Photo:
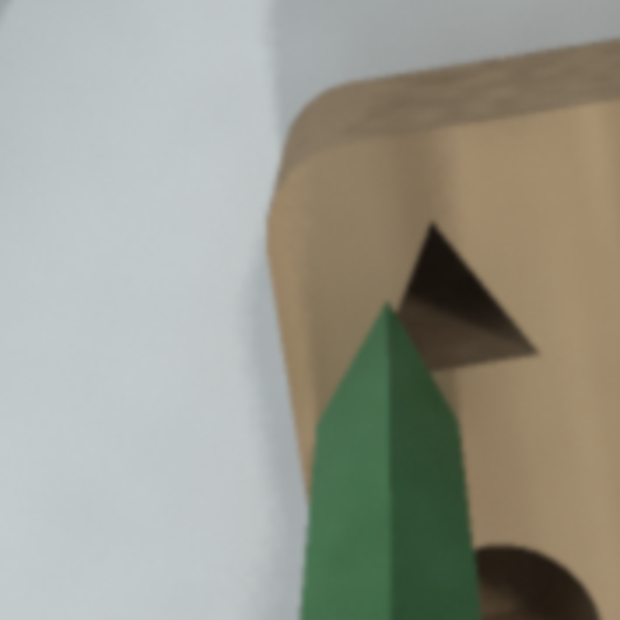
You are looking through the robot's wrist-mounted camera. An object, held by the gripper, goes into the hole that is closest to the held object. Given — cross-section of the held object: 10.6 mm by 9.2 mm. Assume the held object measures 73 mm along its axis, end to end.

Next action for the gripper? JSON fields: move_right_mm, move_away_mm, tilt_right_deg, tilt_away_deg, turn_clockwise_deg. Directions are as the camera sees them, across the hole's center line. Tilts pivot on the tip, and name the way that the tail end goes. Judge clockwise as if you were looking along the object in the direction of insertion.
{"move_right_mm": 4.6, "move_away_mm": -4.4, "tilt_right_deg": 0, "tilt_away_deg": 0, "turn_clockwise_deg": -9}
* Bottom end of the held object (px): [387, 382]
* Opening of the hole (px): [447, 318]
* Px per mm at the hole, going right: 13.6

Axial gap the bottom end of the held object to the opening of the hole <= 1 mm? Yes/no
Yes
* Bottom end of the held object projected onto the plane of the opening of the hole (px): [387, 381]
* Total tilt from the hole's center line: 0°
